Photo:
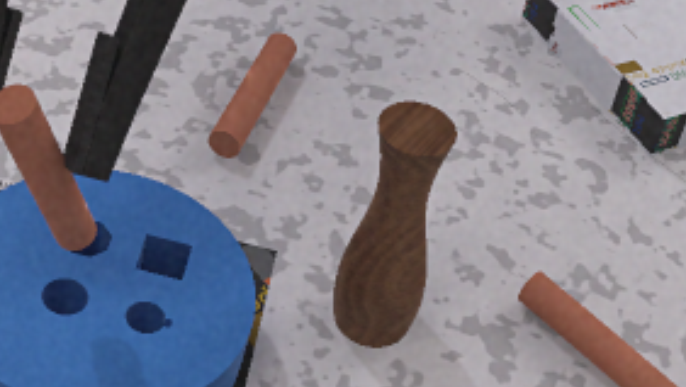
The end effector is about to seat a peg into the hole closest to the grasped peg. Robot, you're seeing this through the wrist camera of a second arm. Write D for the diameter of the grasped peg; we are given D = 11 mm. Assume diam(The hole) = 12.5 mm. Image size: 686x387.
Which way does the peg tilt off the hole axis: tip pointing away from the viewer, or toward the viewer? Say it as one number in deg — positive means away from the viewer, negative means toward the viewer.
+12
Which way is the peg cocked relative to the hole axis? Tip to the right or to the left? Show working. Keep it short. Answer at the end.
Tip at [75, 232]
50 mm back along its center line: [19, 119]
If it were straight, that would be at [91, 86]
The difference has a component of 67.0 px to the left
At about 4.44 px/mm, that's 67.0 / 4.44 = 15.1 mm
Its tail end leans asin(15.1 / 50) = 18° that way, so its tip points to the right
Answer: Right
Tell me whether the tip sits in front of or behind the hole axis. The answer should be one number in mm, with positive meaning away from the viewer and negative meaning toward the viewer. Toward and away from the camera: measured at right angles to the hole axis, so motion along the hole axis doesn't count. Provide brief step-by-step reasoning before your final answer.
Tip at [75, 232], hole at [65, 296]
Gap along the axis ≈ 20.8 mm
Pushed straight in, it lands at [70, 283]
Its miss has a component of 13.2 px away from the viewer
Scale that way ≈ 2.91 px/mm
Offset = 13.2 / 2.91 = 4.5 mm
Answer: +4.5
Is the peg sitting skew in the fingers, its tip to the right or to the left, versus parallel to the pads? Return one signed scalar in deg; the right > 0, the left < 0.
+35
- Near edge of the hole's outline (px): [63, 315]
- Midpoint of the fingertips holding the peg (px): [24, 158]
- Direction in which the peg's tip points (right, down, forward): [0.25, 0.45, 0.86]
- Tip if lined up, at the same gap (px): [70, 245]
